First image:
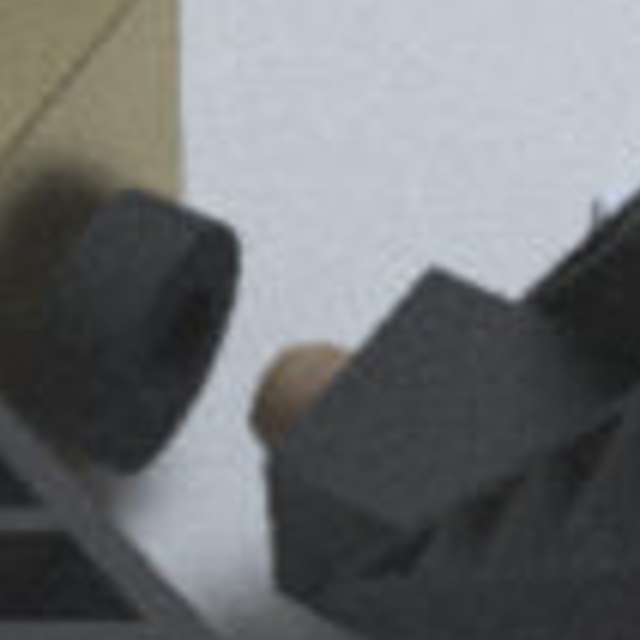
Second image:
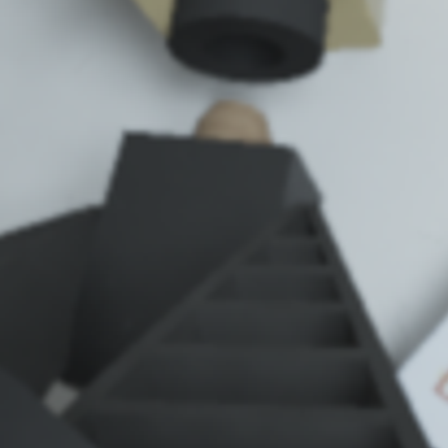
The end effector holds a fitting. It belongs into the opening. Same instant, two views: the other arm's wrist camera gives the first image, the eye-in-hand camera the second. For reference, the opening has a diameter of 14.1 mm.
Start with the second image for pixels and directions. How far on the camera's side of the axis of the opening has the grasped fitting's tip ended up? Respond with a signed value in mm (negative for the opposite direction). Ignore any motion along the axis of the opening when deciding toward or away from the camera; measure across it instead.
+0.3

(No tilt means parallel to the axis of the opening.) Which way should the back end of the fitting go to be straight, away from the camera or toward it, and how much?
Away from the camera, 3 degrees.

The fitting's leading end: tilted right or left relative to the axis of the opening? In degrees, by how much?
right, 8°
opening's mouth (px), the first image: (177, 350)
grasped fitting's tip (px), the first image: (276, 390)
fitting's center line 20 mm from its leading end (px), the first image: (446, 473)
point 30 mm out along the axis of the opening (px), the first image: (443, 467)
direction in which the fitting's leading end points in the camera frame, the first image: [-0.82, -0.39, 0.43]
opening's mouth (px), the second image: (245, 52)
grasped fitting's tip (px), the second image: (239, 114)
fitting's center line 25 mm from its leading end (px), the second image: (203, 256)
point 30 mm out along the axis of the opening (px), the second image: (226, 223)
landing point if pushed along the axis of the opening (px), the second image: (246, 52)
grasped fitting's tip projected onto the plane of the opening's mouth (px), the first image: (178, 347)
